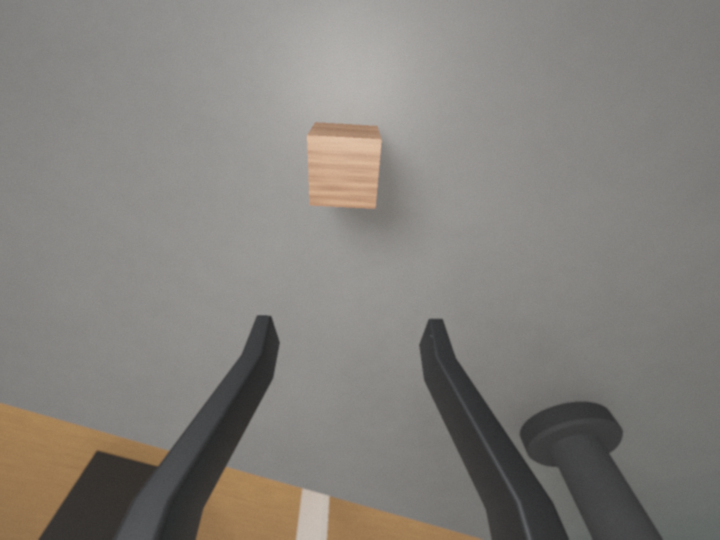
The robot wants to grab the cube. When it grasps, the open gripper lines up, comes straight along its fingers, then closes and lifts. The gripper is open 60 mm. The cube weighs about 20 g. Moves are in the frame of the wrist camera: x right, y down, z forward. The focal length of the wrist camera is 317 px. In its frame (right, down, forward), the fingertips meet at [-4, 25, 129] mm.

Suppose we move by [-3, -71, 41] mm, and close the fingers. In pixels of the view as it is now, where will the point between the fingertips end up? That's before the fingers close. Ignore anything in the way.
[346, 184]

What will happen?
It's held firmly, and lifts cleanly.

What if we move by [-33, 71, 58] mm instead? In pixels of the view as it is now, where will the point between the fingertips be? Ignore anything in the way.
[296, 433]

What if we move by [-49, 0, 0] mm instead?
[230, 331]
